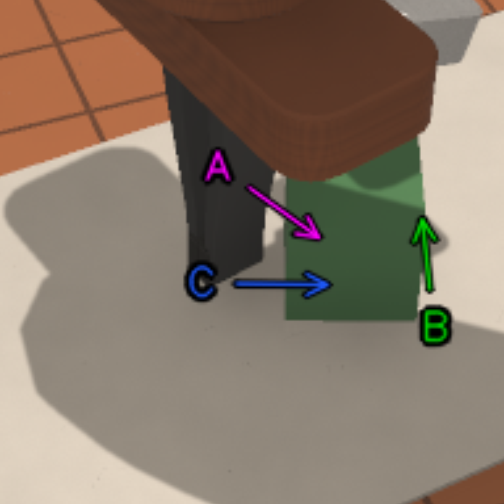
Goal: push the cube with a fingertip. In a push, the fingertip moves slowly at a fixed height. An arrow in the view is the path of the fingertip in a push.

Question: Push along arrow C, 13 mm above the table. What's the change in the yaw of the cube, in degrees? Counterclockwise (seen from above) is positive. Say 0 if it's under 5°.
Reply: 37
